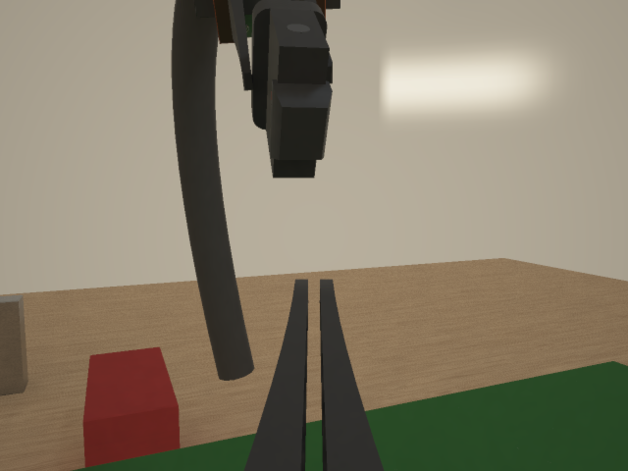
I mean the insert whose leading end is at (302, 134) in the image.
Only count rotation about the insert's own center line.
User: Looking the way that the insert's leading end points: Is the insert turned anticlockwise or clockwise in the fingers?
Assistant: Anticlockwise

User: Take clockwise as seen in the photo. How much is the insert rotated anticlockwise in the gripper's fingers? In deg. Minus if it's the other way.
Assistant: -7

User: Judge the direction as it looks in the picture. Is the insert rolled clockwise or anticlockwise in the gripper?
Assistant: Clockwise

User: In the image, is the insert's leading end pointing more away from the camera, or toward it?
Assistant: Toward

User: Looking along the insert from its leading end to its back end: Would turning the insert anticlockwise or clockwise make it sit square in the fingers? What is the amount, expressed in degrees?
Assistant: 7° anticlockwise
